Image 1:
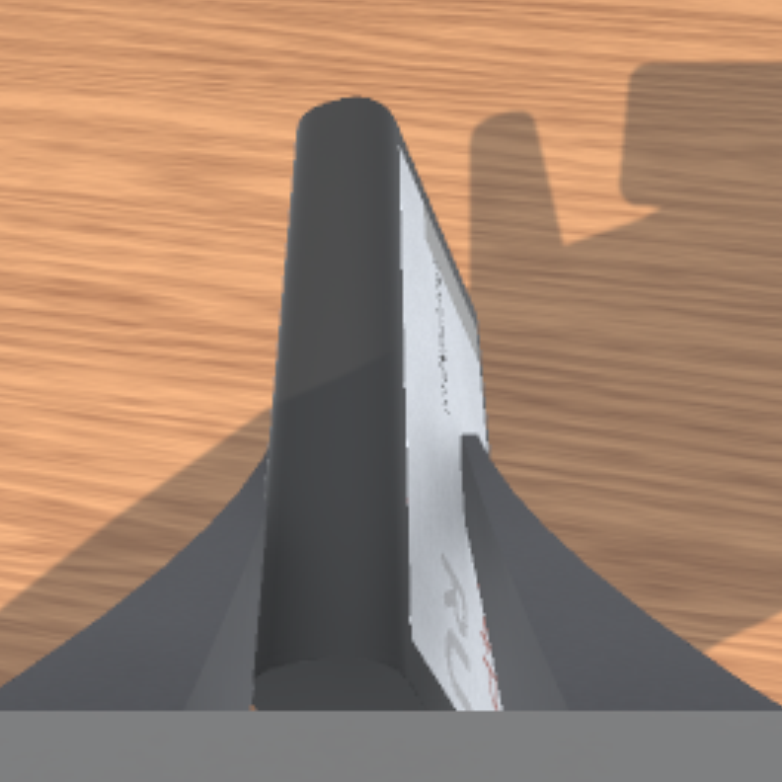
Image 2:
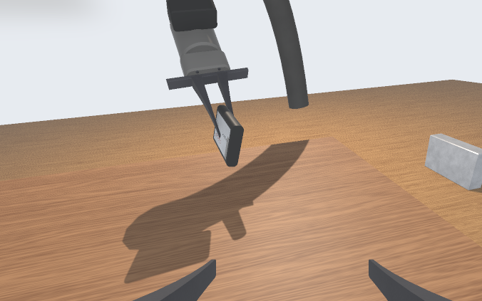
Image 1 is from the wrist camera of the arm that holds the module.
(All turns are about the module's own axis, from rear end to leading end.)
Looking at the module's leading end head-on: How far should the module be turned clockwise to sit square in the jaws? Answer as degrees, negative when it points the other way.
-19
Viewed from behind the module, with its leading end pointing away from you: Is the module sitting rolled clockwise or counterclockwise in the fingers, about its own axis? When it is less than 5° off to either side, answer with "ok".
Counterclockwise
